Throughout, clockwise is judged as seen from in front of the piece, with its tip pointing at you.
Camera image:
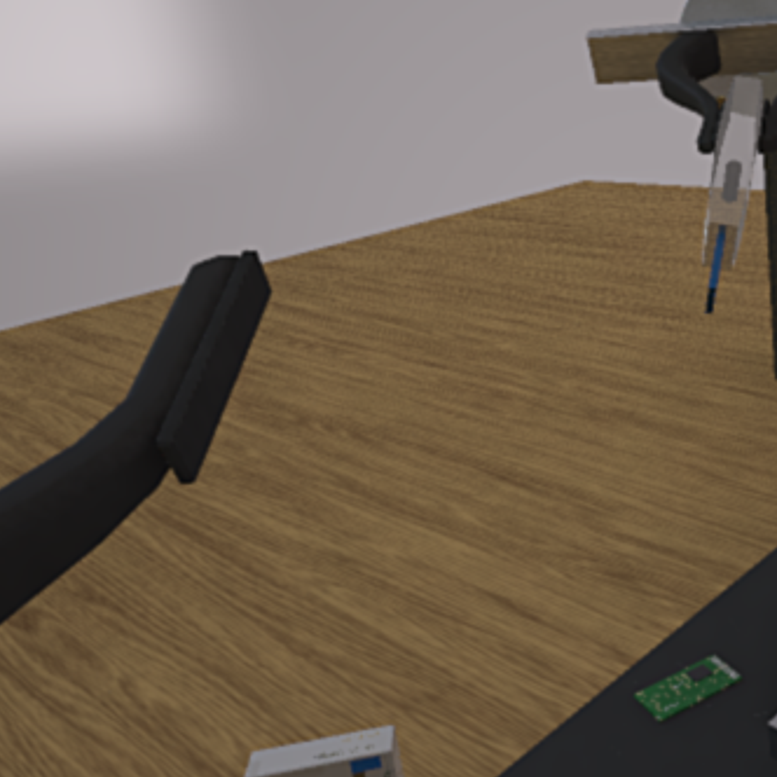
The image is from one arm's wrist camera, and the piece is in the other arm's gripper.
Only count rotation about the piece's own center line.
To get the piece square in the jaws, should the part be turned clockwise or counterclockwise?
Counterclockwise
